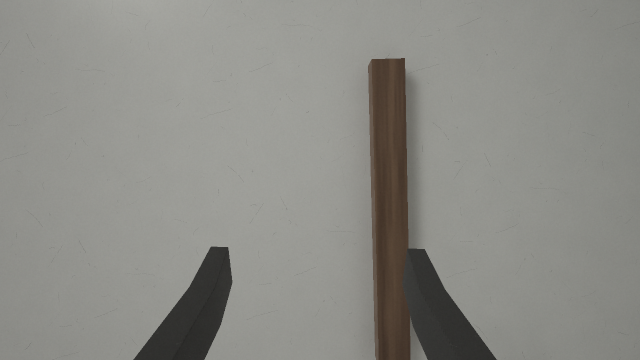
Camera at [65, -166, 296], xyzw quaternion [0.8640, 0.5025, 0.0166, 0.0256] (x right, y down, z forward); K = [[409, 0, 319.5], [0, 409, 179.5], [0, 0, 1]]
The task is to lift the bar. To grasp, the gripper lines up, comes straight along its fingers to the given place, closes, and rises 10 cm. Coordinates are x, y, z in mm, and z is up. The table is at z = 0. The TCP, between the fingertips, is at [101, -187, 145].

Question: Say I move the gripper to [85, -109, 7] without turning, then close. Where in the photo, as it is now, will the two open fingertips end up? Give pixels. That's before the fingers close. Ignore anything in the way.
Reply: [357, 138] and [449, 139]

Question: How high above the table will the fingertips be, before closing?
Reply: 7 mm

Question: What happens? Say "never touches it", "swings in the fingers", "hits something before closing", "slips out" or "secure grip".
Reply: secure grip
